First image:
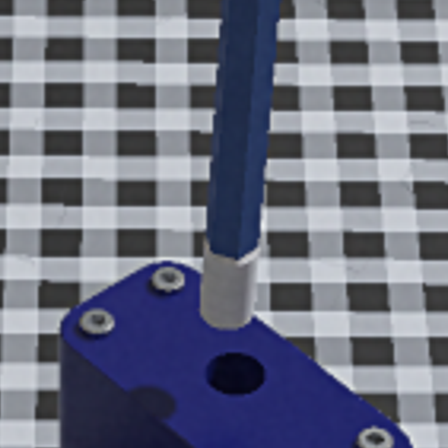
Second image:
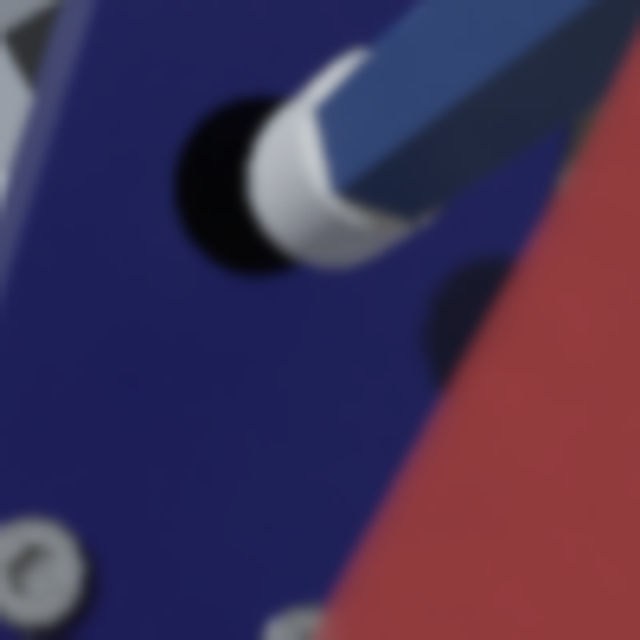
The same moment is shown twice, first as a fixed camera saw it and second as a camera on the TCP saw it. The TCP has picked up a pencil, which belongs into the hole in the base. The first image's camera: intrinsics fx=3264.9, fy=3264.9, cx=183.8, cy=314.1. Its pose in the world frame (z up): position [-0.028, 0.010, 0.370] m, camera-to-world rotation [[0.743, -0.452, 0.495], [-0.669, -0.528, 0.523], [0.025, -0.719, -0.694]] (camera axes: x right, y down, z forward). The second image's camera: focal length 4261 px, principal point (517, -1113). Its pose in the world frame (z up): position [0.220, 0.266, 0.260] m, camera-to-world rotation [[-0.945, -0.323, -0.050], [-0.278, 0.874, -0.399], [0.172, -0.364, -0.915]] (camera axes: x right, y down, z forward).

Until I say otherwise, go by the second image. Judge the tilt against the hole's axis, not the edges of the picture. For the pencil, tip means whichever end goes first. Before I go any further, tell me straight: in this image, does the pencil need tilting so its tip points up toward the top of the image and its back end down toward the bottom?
Yes
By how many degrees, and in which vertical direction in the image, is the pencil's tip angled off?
3° down
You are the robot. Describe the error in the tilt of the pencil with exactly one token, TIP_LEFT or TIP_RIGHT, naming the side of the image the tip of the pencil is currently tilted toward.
TIP_LEFT
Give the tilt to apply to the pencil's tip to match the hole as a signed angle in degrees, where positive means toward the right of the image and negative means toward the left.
+3°
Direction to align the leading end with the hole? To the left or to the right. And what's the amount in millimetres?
1.7 mm left
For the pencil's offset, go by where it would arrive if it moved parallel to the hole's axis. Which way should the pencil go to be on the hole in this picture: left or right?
left
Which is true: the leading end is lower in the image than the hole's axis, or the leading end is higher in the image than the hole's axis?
Lower
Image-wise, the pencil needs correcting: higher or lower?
Higher
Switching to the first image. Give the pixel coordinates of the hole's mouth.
(235, 373)
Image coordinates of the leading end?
(226, 313)
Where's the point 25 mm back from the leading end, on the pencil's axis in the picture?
(236, 187)
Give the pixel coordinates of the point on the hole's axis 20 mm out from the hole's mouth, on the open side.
(240, 270)
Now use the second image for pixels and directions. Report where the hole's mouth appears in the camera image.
(260, 185)
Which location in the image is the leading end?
(329, 183)
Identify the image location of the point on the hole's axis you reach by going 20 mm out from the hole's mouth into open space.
(312, 147)
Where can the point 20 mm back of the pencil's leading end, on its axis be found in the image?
(416, 116)
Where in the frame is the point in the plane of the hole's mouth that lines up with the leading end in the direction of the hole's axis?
(295, 205)
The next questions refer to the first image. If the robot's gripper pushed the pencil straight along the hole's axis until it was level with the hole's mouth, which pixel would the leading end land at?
(223, 378)
